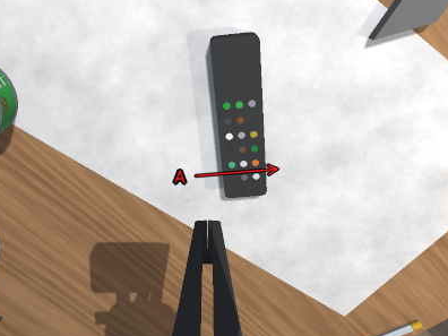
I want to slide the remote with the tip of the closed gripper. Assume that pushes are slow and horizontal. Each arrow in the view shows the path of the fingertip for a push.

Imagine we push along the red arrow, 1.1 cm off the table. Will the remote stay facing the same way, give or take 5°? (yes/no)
no
